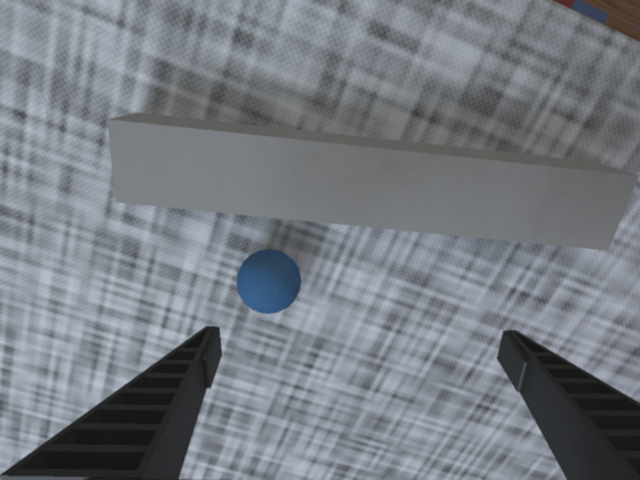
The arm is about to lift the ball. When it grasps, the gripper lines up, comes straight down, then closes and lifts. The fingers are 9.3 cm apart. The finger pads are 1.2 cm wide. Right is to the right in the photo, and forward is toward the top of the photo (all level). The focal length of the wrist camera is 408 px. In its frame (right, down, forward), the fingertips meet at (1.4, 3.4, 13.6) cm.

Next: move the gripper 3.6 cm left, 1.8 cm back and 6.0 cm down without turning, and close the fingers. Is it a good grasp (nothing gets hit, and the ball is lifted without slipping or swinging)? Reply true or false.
true

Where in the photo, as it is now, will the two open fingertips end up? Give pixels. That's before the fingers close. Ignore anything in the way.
(178, 295) and (369, 297)
